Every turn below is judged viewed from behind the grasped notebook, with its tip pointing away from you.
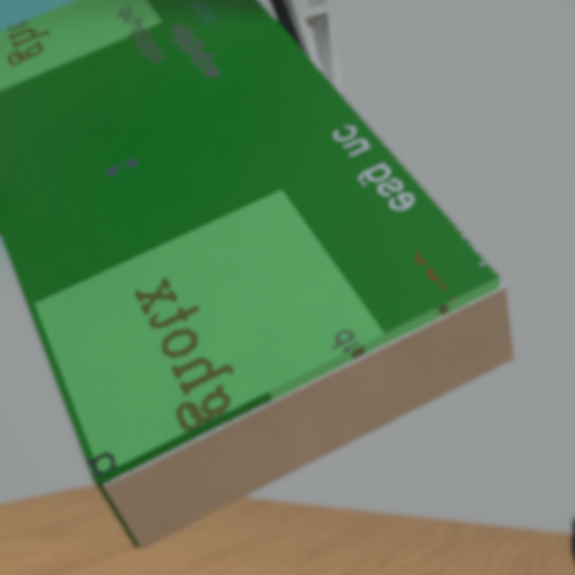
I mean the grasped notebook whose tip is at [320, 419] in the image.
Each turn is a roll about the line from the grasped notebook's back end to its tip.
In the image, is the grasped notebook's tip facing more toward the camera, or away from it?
toward

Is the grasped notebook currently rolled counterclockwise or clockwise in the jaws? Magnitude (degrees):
clockwise, 13°

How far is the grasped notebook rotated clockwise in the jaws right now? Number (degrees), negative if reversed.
13
